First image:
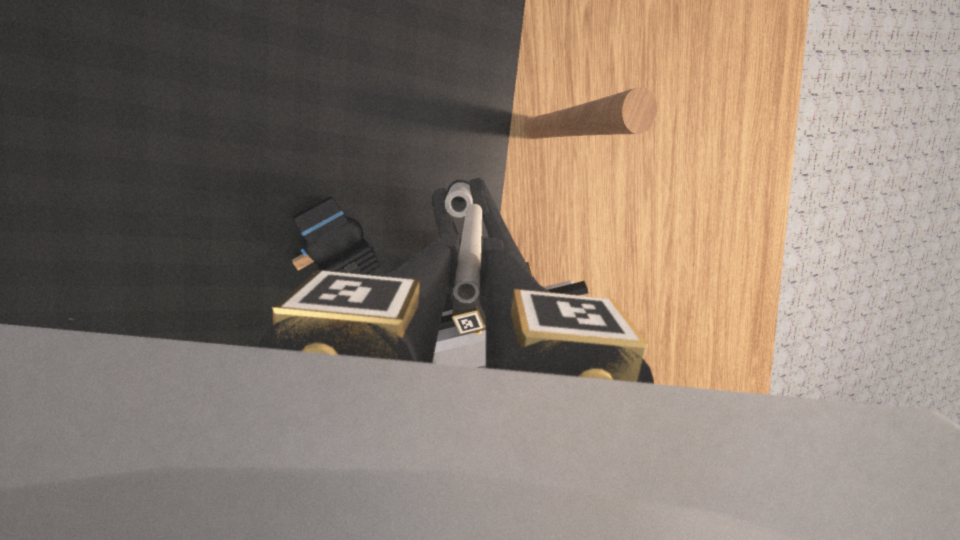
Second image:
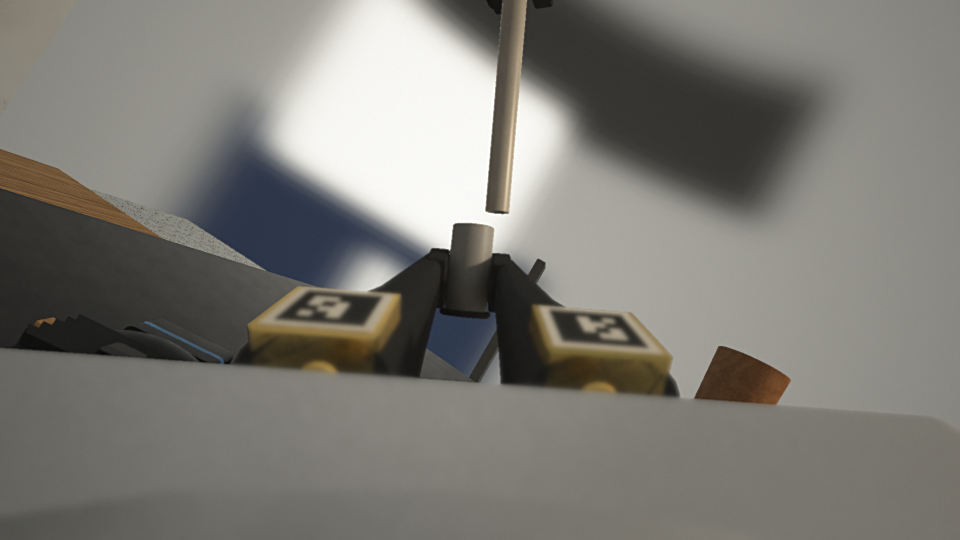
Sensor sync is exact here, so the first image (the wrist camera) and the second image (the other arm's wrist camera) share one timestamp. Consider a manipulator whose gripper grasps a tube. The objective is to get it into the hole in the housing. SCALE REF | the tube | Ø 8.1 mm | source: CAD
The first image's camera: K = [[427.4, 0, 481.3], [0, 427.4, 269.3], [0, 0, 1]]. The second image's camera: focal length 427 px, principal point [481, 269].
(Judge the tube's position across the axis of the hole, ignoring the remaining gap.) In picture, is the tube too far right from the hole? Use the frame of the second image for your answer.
Yes
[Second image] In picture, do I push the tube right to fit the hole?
No
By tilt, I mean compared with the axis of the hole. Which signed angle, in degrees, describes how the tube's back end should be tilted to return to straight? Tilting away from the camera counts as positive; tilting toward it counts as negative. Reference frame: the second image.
+2.3°
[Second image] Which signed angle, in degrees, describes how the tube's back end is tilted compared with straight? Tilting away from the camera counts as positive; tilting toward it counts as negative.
-2.3°
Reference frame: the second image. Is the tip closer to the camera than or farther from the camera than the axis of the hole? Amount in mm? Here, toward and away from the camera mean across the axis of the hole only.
closer, 4.8 mm
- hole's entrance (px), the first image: [458, 204]
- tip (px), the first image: [474, 211]
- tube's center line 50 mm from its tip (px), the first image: [471, 242]
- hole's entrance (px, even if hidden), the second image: [473, 226]
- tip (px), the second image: [497, 212]
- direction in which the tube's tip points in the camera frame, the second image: [-0.08, 1.00, -0.02]
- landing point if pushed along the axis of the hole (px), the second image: [495, 226]
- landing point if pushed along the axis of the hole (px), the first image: [474, 209]
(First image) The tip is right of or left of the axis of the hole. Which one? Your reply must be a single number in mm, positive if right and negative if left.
8.3
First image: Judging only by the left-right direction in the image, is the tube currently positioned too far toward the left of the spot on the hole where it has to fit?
No
